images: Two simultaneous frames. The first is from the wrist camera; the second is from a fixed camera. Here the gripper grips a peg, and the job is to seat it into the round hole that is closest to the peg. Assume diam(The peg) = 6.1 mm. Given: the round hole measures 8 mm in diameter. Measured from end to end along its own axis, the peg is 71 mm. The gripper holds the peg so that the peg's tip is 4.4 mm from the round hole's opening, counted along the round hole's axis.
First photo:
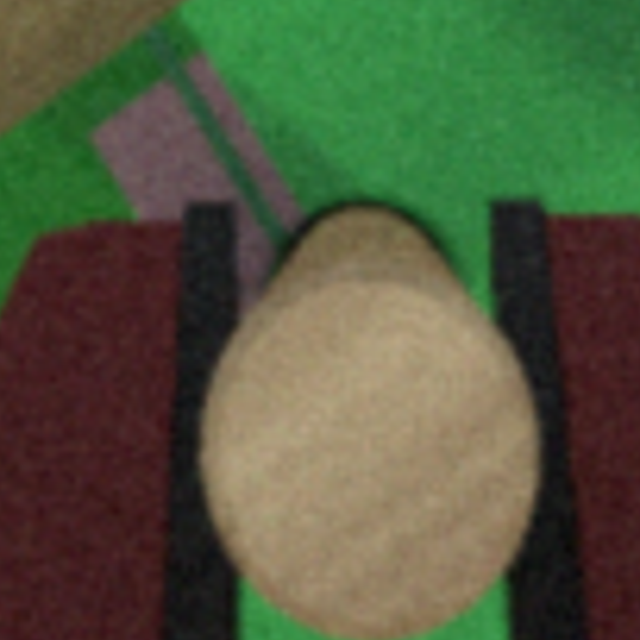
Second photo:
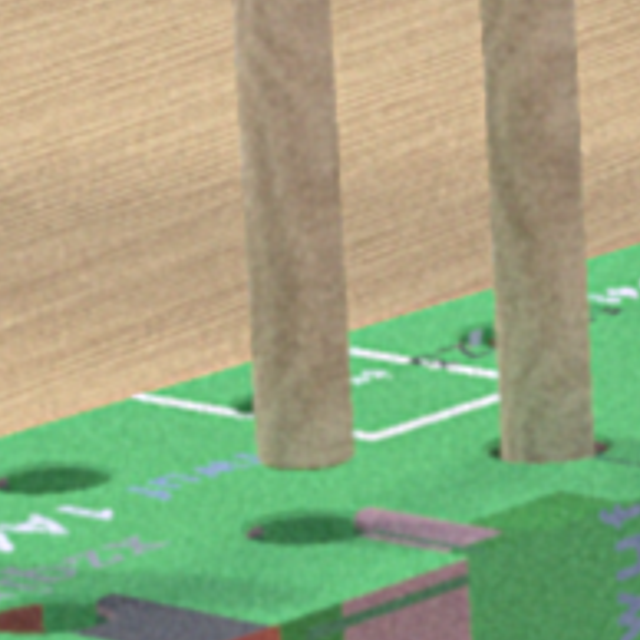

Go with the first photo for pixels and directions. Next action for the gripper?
It's lined up and straight, so slide it straight in.
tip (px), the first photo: (365, 296)
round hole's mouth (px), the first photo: (364, 310)
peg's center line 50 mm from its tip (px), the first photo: (367, 377)
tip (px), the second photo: (306, 460)
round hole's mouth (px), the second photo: (308, 526)
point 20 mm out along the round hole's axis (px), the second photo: (290, 212)
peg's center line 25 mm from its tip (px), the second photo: (284, 63)
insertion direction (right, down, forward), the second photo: [0.05, 0.97, 0.25]
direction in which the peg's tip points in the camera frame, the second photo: [0.04, 0.97, 0.25]
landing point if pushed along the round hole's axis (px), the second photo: (310, 529)
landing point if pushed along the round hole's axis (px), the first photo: (365, 292)
